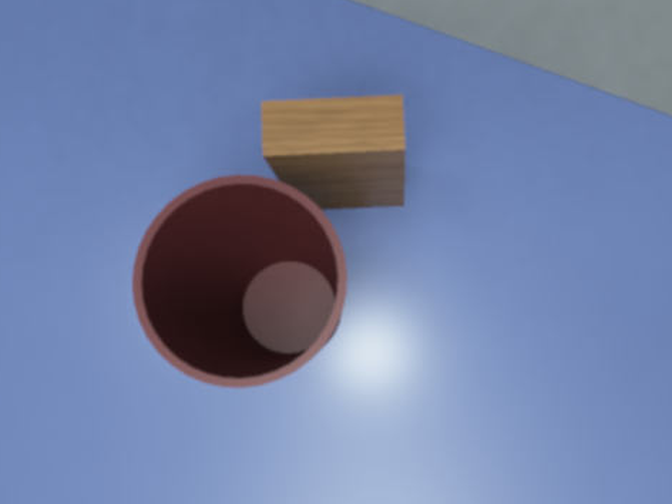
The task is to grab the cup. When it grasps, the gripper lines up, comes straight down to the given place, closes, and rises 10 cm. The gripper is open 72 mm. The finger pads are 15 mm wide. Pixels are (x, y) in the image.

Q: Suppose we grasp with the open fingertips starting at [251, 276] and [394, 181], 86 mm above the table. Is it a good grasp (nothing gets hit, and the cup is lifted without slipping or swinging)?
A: Yes
